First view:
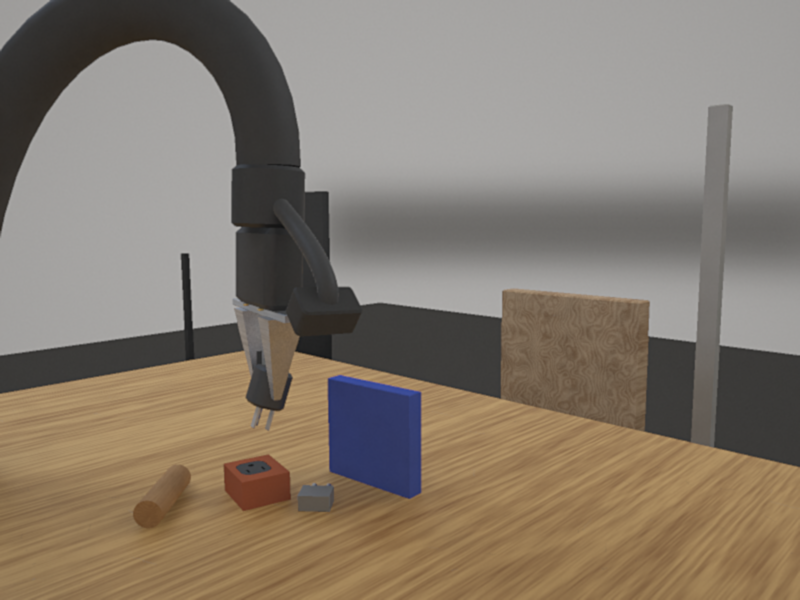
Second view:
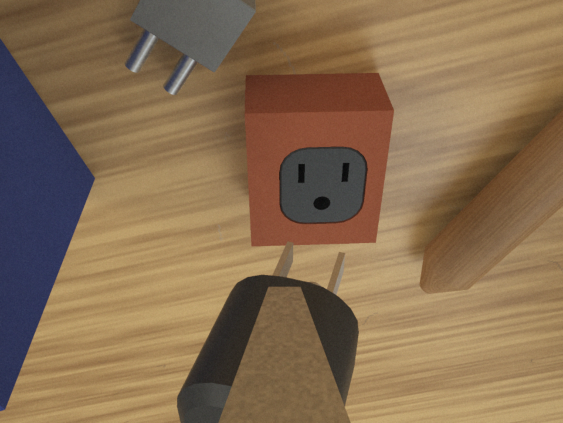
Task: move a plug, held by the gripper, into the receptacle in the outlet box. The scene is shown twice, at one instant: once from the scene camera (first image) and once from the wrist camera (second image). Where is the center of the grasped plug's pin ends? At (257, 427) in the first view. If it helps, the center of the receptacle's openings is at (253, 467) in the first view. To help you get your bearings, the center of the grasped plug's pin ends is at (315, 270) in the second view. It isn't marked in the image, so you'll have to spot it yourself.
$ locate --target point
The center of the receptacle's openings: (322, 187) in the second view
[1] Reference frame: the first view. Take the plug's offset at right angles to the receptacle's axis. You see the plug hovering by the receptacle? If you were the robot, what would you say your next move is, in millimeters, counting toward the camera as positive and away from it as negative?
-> +2.9 mm
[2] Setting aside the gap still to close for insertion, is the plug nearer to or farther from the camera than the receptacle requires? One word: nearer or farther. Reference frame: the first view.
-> farther
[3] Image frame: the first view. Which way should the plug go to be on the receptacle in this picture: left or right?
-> left
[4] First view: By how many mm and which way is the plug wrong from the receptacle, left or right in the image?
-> 4.4 mm right
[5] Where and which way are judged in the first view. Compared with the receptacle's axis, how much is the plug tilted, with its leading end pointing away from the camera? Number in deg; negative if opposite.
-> -7
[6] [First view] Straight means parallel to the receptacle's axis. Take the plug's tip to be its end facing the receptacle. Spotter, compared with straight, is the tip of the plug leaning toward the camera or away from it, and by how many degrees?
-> Toward the camera, 7°
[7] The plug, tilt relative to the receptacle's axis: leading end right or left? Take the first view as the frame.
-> left
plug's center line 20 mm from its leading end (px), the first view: (264, 403)
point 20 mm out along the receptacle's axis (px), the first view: (252, 444)
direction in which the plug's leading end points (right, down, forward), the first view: [-0.27, 0.96, -0.06]
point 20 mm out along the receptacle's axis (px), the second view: (330, 231)
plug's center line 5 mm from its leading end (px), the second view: (310, 284)
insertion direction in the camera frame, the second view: [-0.04, -0.62, 0.78]
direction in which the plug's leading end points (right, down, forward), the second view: [0.29, -0.60, 0.74]
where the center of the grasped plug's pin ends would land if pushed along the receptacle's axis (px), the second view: (305, 191)
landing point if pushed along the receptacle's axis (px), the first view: (258, 465)
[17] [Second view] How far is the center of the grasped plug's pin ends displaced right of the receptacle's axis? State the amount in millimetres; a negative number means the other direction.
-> -5.2
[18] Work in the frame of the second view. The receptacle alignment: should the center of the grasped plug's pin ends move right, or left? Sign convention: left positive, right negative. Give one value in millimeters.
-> -5.2
